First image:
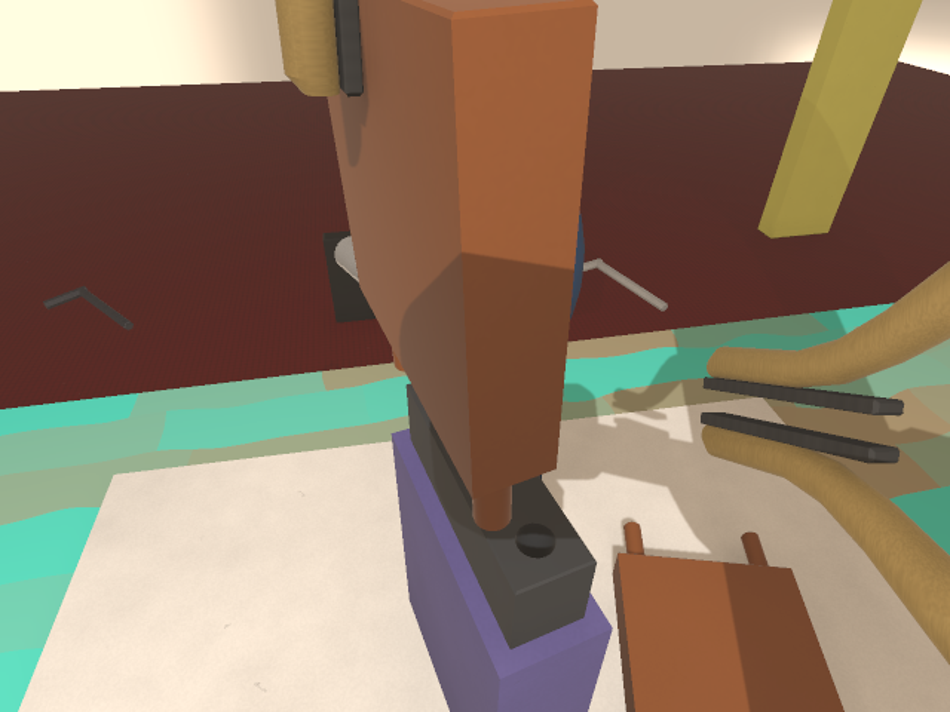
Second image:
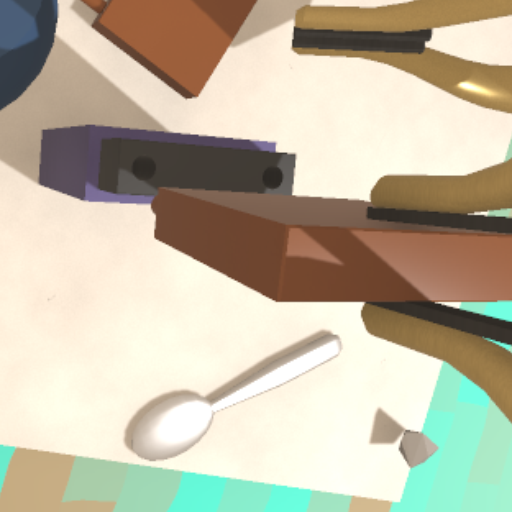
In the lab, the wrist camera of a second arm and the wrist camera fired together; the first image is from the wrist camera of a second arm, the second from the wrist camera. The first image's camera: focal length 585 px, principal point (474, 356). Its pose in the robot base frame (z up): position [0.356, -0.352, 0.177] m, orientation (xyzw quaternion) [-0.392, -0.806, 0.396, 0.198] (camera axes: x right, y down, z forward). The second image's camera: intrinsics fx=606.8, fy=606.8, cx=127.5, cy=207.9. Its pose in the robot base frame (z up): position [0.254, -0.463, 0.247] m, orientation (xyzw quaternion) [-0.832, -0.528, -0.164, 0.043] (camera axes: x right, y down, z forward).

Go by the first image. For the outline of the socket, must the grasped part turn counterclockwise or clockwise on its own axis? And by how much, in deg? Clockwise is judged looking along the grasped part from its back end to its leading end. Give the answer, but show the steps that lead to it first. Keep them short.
Across its leading end, its midline runs from (429, 435) to (459, 425)
Matched to the socket, that would run from (429, 435) to (459, 425)
So it's rolled about 0°
Final answer: 0°

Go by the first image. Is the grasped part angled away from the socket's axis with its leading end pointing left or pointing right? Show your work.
Leading end at (444, 430)
50 mm back along its center line: (420, 140)
If it were straight, that would be at (435, 138)
The difference has a component of 14.6 px left
At about 8.17 px/mm, that's 14.6 / 8.17 = 1.8 mm
Its back end leans asin(1.8 / 50) = 2° that way, so its leading end points right
Final answer: Right

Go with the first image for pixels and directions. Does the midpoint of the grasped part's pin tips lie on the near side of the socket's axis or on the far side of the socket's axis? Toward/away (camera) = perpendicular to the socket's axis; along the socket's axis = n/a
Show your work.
The first image: leading end at (444, 430), socket at (486, 458)
The second image: leading end at (231, 208), socket at (210, 173)
Let g be the gap along the axis, d the offset away from the first image's camera, and s the offset to the right in the first image
s ≈ -7.7 mm
In the first image it looks 4.6 mm out along the axis: 0.68 g + 0.73 d + 0.04 s = 4.6
In the second image it looks 6.3 mm out along the axis: 0.45 g - 0.84 d + 0.32 s = 6.3
Solving: g = 11.7 mm, d = -4.2 mm
Final answer: Near side

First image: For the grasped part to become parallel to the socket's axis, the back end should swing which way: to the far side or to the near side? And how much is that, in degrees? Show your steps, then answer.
If it were straight, the grasped part would be seen about 45° from end-on
It's seen about 45° from end-on
Its back end leans 45 - 45 = 0°
Final answer: 0°
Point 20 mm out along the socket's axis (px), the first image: (489, 378)
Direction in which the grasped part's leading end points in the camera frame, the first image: [0.03, 0.79, 0.62]
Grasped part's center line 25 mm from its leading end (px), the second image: (283, 224)
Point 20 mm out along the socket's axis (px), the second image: (246, 176)
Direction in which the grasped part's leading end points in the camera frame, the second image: [-0.31, -0.14, 0.94]
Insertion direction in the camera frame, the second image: [-0.32, -0.10, 0.94]
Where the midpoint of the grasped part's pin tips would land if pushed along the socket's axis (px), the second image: (211, 204)
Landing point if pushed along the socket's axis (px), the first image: (446, 475)
